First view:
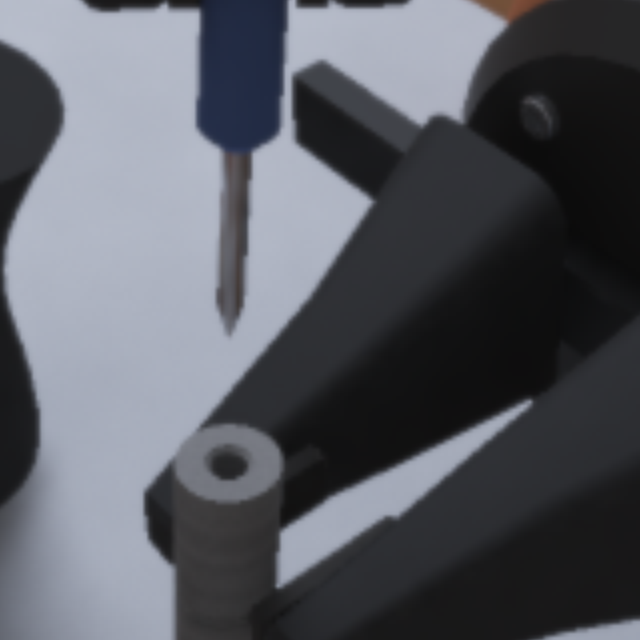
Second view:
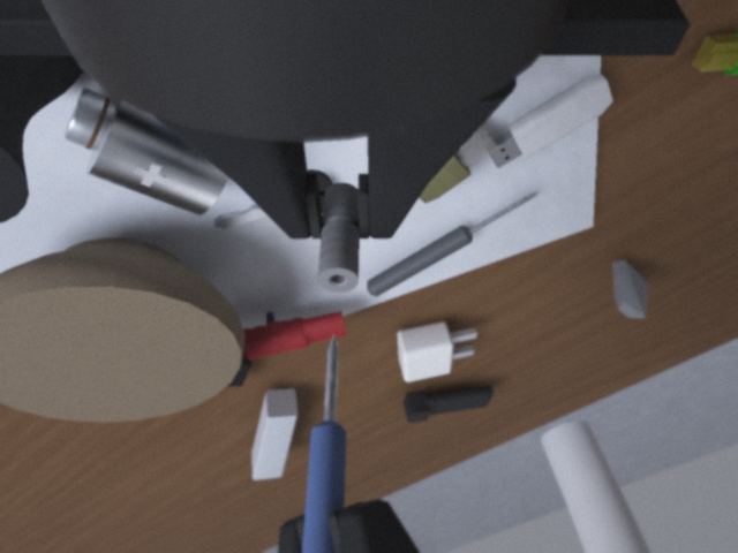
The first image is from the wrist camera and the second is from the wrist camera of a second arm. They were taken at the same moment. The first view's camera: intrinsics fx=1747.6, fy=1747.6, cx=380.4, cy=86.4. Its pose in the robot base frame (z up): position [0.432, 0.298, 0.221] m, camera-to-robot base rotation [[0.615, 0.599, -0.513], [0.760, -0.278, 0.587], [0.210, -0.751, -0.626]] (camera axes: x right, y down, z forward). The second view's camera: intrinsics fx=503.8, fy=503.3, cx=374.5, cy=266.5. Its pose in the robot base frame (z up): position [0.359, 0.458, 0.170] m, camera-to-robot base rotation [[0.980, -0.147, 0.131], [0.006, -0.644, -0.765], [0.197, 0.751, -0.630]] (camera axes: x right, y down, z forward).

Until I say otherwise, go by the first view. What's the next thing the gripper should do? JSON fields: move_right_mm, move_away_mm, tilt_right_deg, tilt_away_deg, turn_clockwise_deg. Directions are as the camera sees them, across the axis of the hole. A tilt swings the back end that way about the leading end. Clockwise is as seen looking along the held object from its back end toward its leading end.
{"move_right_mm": 0.2, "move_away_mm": 0.0, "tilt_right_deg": -1, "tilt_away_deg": -1, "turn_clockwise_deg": 0}
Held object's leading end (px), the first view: (228, 336)
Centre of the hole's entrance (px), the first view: (228, 462)
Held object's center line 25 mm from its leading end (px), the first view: (240, 78)
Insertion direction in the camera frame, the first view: [-0.06, 0.85, 0.53]
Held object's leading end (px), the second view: (334, 335)
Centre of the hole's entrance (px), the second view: (338, 280)
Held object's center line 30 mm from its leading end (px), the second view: (326, 484)
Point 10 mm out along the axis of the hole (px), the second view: (335, 317)
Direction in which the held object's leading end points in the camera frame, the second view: [-0.01, -0.77, 0.64]
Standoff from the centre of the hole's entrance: 14.3 mm
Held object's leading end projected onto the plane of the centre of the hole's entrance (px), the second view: (337, 281)
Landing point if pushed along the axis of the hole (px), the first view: (226, 462)
